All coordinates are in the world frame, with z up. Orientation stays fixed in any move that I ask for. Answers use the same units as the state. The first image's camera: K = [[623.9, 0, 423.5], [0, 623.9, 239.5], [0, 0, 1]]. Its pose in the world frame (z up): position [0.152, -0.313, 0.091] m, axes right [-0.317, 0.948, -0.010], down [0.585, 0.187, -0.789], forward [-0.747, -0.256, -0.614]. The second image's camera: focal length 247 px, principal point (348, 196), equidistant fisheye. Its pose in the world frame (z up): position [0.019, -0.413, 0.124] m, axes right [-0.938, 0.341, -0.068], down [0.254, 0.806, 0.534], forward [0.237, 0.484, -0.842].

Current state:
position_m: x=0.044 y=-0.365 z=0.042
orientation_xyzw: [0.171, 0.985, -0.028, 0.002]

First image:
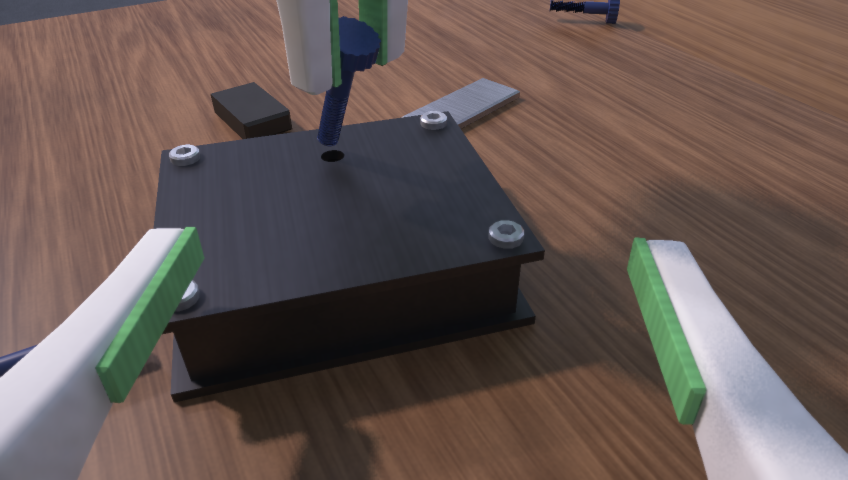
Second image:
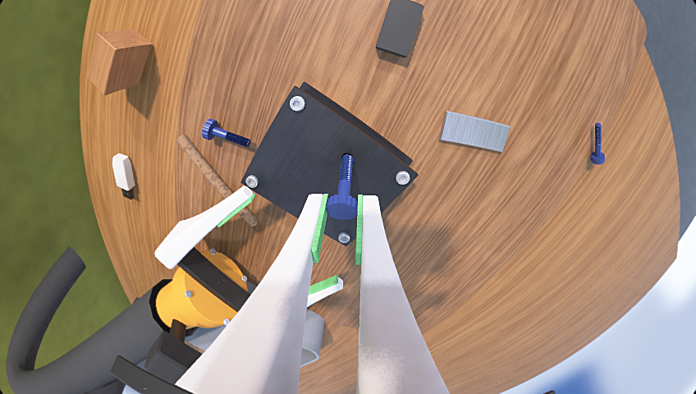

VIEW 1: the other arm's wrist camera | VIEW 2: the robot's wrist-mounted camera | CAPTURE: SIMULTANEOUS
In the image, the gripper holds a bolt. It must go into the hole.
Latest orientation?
[0.171, 0.985, -0.028, 0.002]
